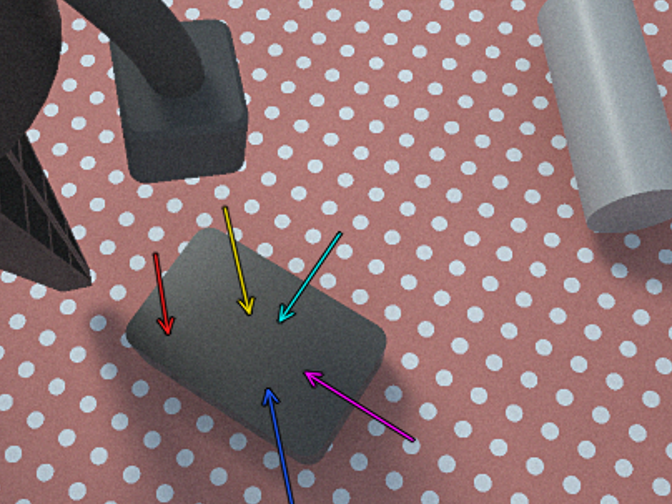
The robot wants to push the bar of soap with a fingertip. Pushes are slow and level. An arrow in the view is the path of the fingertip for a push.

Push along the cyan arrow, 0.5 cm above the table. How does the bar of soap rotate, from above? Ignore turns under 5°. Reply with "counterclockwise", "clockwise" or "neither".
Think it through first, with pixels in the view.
The push goes from [339, 233] to [280, 320].
In the view, it goes mostly down.
The center of mass is at [258, 344]. Projected to the push's height, it's at [260, 349].
The push's line passes through the center of mass.
Pushing down, through the center of mass, slides it with almost no turn.
Answer: neither
